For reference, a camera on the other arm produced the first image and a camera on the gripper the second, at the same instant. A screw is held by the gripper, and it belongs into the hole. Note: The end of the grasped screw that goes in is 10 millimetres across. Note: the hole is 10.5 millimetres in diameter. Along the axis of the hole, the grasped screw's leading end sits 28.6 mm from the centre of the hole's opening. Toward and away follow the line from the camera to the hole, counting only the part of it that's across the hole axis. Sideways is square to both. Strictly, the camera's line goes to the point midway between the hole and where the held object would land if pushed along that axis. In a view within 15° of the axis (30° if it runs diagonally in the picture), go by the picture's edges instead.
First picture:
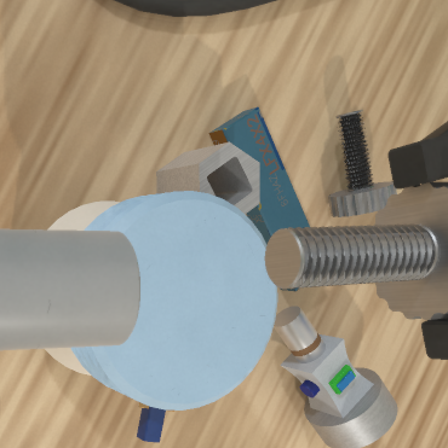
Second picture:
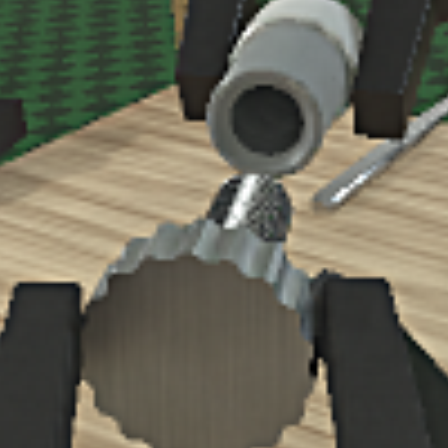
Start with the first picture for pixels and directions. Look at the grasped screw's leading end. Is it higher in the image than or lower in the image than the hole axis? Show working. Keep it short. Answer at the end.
Tip at (282, 258), hole at (117, 288)
Gap along the axis ≈ 28.6 mm
Pushed straight in, it lands at (117, 258)
Its miss has a component of 30.3 px up in the image
Scale that way ≈ 6.88 px/mm
Offset = 30.3 / 6.88 = 4.4 mm
Answer: Higher
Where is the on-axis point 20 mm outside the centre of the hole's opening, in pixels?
(235, 287)
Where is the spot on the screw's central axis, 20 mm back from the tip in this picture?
(378, 254)
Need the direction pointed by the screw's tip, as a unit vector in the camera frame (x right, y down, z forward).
[-0.93, 0.08, -0.37]
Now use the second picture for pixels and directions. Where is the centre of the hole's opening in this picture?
(264, 125)
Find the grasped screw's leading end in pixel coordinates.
(253, 207)
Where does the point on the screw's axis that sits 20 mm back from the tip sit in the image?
(224, 284)
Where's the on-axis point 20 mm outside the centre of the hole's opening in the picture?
(233, 179)
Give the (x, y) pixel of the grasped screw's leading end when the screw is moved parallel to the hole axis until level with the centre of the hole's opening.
(295, 126)
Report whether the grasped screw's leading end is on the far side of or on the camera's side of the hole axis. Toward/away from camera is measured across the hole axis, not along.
Camera's side
